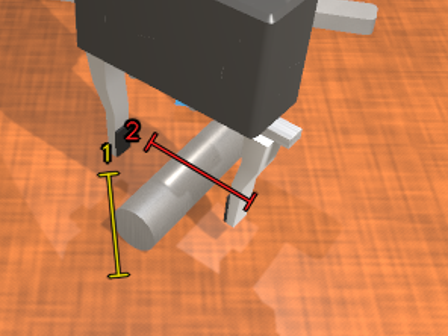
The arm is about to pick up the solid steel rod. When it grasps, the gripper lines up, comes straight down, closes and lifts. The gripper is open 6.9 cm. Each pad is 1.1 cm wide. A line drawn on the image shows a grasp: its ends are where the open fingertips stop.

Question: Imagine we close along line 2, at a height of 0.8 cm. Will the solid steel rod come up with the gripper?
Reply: Yes.
